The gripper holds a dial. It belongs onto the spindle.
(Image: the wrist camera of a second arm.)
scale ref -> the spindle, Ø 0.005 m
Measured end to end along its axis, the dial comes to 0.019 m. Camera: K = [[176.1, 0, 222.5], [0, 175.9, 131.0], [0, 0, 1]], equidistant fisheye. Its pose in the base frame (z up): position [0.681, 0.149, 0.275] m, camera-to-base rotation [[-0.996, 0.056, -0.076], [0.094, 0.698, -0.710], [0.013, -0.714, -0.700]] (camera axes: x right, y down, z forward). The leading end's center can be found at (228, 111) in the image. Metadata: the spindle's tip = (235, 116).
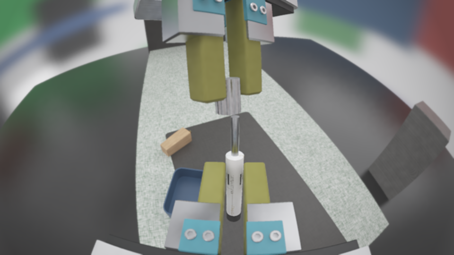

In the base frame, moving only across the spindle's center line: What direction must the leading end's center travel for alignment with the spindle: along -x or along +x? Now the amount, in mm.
-x, 3.8 mm

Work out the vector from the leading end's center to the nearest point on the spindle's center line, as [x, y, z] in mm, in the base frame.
[-3.8, 0.2, 0.1]

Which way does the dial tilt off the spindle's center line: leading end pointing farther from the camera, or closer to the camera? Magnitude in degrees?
closer, 1°

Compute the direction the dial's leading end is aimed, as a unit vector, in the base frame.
[-0.04, 0.38, -0.92]
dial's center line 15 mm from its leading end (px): (227, 85)
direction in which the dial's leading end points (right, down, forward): [0.06, 0.92, 0.38]
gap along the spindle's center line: 3.1 mm
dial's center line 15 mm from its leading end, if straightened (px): (228, 85)
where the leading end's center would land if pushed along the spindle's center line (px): (228, 116)
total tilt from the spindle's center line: 3°
